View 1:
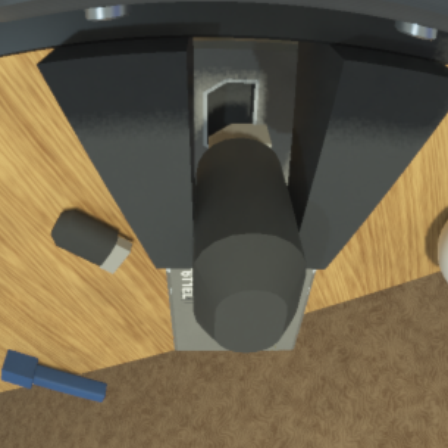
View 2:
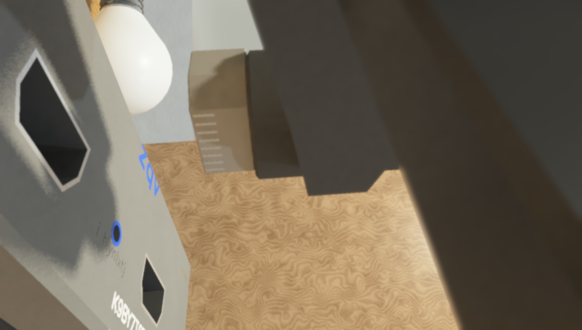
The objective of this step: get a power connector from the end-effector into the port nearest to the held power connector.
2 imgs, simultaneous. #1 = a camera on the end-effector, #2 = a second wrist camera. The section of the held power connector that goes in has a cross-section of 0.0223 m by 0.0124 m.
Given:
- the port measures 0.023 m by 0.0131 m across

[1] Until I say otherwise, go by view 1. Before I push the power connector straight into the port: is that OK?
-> Yes. It's lined up and straight, so slide it straight in.
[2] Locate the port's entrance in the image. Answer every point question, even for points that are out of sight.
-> [230, 119]
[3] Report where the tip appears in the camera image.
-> [235, 166]
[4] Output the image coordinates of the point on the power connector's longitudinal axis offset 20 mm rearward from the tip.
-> [240, 219]
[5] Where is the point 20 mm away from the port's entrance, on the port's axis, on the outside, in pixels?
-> [234, 153]
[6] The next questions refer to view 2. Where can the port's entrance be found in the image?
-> [54, 130]
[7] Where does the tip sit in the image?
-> [199, 121]
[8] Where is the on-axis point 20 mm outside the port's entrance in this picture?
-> [164, 124]
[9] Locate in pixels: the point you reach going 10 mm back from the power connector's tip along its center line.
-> [252, 118]
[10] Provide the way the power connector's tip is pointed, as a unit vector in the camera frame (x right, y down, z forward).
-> [-1.00, 0.07, -0.06]
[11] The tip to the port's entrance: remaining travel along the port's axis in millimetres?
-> 26.5 mm
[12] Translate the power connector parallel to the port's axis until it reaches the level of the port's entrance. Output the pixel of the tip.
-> [54, 130]
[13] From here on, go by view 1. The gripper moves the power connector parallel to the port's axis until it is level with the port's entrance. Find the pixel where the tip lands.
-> [230, 119]
